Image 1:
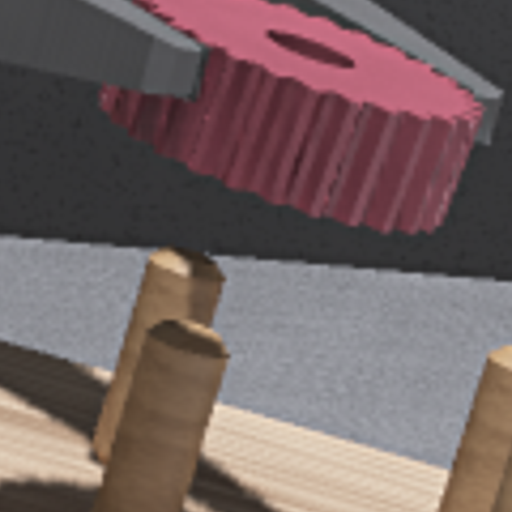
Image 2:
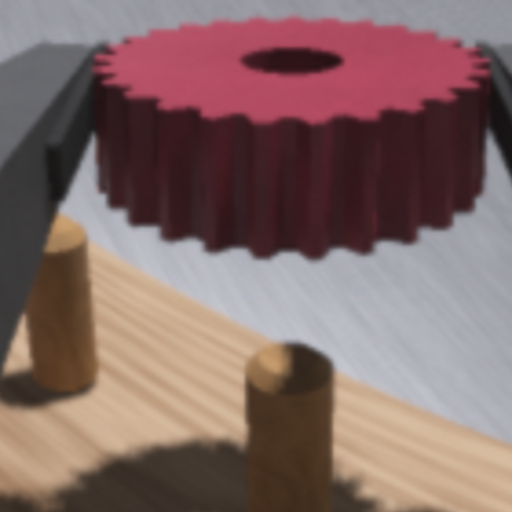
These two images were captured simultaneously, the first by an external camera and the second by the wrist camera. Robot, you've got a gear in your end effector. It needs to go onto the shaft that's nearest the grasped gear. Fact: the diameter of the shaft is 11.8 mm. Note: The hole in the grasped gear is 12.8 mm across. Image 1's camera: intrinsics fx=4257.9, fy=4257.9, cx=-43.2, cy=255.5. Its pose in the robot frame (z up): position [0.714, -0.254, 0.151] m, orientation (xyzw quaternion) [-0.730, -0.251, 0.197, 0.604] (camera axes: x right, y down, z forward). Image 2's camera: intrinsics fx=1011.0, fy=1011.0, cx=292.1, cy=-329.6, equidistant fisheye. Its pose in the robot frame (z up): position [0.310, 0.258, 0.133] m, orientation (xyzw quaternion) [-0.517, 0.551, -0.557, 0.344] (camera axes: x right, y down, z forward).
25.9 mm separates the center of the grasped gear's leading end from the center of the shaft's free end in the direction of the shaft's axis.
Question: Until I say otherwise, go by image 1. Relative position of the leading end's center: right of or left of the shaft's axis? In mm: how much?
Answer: right, 3.3 mm
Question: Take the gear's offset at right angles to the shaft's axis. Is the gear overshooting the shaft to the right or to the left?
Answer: right
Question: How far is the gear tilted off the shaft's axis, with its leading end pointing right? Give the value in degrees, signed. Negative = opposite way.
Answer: -3
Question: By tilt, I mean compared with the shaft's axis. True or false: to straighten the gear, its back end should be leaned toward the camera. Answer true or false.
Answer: false
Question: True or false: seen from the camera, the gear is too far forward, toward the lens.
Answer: True
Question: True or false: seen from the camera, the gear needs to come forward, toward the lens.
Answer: False
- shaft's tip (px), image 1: (192, 328)
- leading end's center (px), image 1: (270, 159)
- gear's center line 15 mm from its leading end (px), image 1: (308, 55)
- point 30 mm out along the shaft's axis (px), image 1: (256, 119)
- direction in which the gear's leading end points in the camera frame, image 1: [-0.32, 0.91, 0.26]
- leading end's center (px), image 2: (291, 177)
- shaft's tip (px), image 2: (289, 357)
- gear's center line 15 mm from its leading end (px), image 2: (291, 67)
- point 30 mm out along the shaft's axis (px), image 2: (289, 165)
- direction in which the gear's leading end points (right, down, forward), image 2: [-0.01, 0.99, -0.11]
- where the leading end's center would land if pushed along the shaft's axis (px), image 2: (290, 337)
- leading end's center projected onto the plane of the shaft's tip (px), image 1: (214, 341)
